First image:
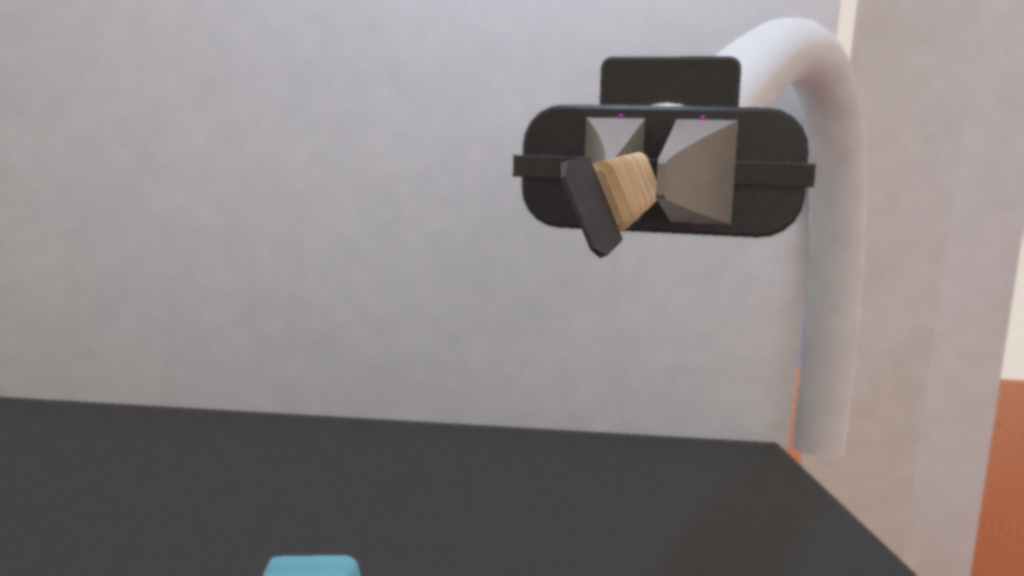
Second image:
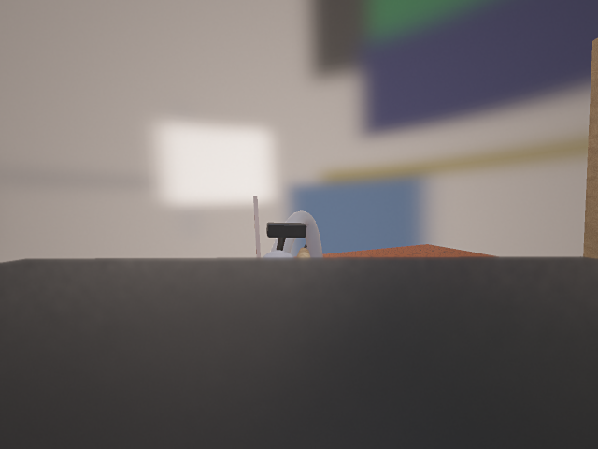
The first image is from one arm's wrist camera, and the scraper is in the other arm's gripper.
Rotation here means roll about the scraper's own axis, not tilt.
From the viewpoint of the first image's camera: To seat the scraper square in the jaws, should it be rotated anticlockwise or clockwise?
Clockwise
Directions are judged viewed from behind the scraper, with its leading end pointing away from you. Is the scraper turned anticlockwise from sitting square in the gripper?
No
